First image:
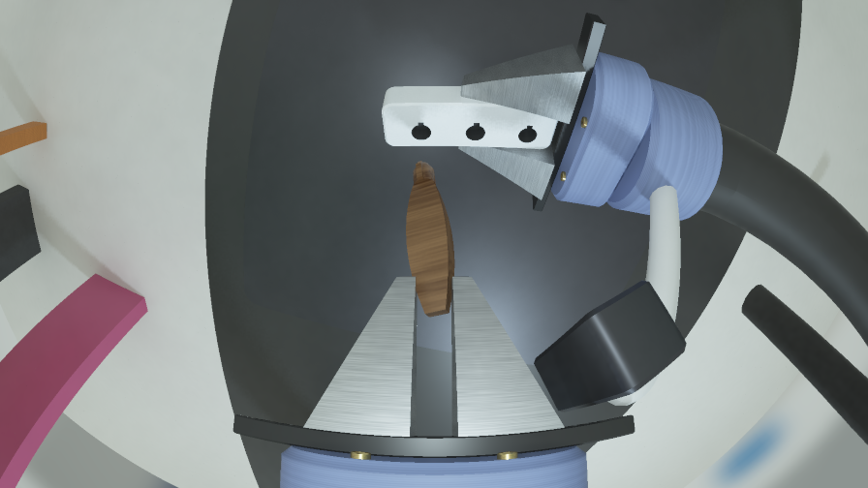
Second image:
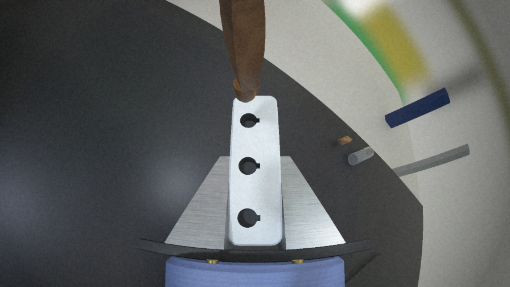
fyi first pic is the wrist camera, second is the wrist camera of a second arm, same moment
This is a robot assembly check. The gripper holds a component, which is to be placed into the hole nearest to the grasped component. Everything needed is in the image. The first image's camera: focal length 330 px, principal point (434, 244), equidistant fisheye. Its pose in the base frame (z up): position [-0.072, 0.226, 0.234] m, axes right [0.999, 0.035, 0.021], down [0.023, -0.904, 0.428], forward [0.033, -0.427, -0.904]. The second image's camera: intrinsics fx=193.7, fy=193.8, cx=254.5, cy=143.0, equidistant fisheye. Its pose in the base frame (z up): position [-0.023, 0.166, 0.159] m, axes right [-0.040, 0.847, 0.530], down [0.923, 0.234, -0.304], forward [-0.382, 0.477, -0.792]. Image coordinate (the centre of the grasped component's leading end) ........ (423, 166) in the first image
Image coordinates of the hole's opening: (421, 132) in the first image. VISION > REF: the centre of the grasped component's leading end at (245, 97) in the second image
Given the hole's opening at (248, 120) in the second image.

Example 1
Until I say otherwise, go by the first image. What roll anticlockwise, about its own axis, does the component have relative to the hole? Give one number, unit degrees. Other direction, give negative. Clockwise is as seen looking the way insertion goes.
20
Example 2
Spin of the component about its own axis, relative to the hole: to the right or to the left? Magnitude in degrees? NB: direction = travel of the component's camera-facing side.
Left, 20°
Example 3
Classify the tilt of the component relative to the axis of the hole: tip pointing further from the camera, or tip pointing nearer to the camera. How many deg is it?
Further, 1°
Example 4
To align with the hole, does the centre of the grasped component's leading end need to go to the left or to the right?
Left
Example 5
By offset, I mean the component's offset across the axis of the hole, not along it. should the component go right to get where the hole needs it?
no
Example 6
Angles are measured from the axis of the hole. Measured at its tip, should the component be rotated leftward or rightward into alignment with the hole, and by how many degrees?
Rightward, 5°
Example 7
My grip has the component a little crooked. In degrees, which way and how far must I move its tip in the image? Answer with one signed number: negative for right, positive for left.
-5°
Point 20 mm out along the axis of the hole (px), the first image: (419, 161)
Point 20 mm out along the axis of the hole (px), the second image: (247, 99)
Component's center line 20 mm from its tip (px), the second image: (243, 68)
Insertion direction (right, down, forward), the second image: [0.00, 0.38, 0.92]
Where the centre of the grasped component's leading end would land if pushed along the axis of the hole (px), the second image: (247, 122)
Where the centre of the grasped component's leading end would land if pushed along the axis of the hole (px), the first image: (424, 133)
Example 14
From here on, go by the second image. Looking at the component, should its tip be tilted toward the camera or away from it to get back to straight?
toward
